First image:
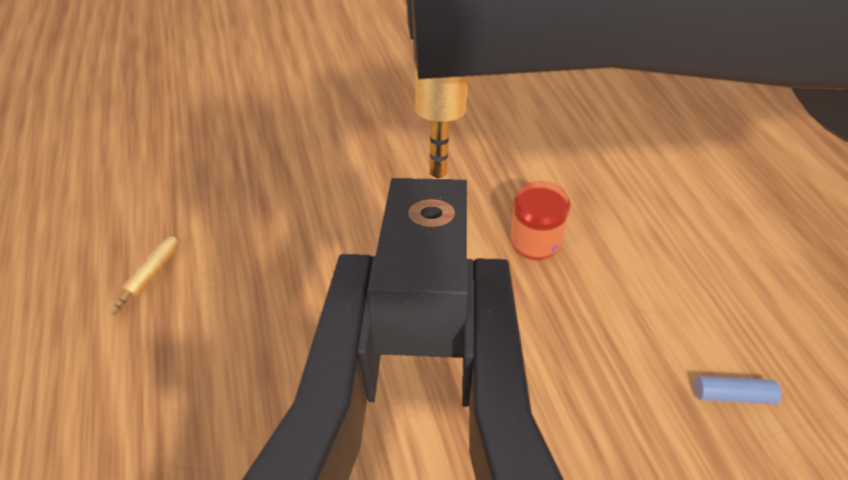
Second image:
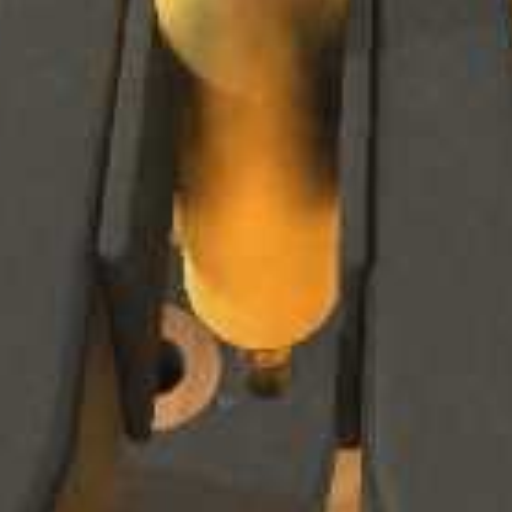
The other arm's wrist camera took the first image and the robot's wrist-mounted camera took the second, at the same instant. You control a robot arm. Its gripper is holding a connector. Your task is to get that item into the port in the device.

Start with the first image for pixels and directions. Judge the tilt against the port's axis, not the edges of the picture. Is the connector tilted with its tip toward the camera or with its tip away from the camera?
It's tilted 2° with its tip away from the camera.
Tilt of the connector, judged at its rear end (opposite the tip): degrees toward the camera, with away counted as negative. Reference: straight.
2°
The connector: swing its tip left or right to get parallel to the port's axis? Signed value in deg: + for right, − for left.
1
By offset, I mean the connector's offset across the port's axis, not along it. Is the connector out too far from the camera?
Yes
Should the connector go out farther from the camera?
No
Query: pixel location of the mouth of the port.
[431, 212]
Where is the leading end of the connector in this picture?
[438, 174]
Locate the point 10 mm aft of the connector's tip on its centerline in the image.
[439, 129]
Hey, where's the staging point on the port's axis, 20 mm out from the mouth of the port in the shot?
[431, 115]
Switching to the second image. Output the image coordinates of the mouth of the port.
[154, 365]
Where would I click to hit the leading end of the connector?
[267, 377]
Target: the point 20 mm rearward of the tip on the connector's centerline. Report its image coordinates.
[261, 226]
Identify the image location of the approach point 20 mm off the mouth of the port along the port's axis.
[144, 213]
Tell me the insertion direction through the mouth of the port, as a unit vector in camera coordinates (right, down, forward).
[-0.01, 0.66, 0.75]
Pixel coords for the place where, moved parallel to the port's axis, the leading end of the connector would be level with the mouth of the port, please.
[266, 401]
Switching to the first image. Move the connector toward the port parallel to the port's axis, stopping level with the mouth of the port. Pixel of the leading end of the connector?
[437, 190]
